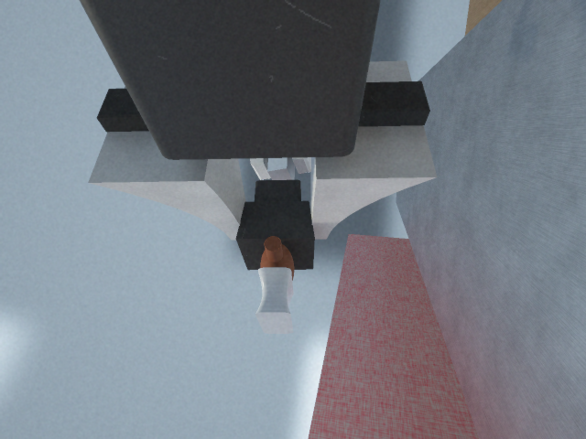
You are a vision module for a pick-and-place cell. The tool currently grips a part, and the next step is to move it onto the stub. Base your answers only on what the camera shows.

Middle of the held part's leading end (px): (279, 195)
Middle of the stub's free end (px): (281, 178)
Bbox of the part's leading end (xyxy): [255, 179, 301, 209]
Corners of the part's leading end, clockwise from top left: (255, 180), (300, 179), (301, 208), (261, 209)
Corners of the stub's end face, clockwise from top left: (267, 171), (286, 168), (294, 185), (276, 187)
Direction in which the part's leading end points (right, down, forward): [0.00, -0.86, 0.51]
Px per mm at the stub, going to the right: 2.1
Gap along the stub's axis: 11.2 mm
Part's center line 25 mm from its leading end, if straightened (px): (277, 244)
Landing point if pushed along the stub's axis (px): (280, 175)
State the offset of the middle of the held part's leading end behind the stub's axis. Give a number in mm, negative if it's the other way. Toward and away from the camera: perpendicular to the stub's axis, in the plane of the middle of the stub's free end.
-2.1
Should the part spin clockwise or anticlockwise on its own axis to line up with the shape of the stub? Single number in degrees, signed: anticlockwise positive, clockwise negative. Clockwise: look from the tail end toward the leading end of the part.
14
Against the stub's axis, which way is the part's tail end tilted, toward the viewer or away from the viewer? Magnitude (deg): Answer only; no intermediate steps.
1° toward
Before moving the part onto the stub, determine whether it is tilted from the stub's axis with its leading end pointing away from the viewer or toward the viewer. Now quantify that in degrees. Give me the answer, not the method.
1° away
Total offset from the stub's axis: 2.2 mm
